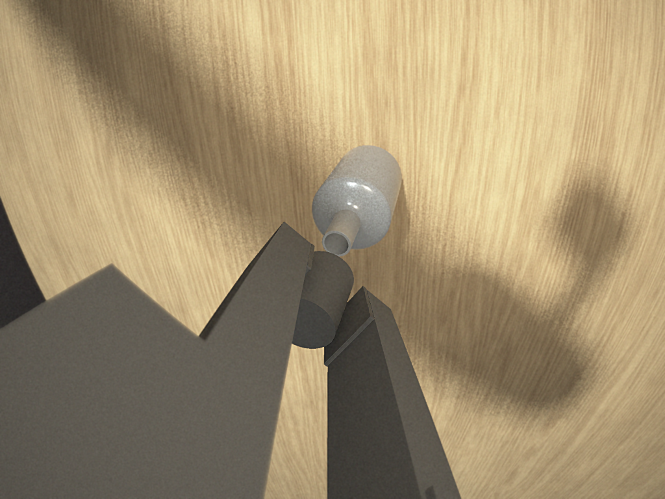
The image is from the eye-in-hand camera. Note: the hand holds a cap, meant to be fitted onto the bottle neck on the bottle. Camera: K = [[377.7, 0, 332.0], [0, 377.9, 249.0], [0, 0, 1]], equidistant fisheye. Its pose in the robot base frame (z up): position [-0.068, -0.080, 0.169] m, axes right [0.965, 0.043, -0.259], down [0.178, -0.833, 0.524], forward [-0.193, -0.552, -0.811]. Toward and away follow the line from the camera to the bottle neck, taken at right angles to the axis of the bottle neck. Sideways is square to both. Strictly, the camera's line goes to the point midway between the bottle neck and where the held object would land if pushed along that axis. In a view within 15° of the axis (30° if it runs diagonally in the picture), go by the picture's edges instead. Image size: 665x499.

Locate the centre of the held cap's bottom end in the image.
(325, 275)
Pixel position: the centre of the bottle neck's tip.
(336, 244)
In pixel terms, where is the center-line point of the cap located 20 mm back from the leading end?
(302, 322)
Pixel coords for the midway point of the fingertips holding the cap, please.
(319, 287)
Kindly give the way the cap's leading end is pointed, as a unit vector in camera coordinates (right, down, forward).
[0.26, -0.52, 0.81]
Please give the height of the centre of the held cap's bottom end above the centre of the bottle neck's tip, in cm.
2.30 cm
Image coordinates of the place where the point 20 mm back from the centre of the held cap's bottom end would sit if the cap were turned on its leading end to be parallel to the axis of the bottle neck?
(302, 322)
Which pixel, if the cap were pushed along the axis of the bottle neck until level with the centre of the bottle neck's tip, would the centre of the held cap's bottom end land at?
(344, 235)
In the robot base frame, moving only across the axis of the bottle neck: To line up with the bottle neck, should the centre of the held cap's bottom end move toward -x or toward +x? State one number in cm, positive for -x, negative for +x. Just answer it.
0.25
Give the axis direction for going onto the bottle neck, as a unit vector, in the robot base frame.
[0.00, 0.00, -1.00]
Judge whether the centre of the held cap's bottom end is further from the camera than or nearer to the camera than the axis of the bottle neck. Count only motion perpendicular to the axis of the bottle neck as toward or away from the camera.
nearer
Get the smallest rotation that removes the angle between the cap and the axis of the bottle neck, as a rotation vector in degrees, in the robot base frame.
[0, 0, 0]
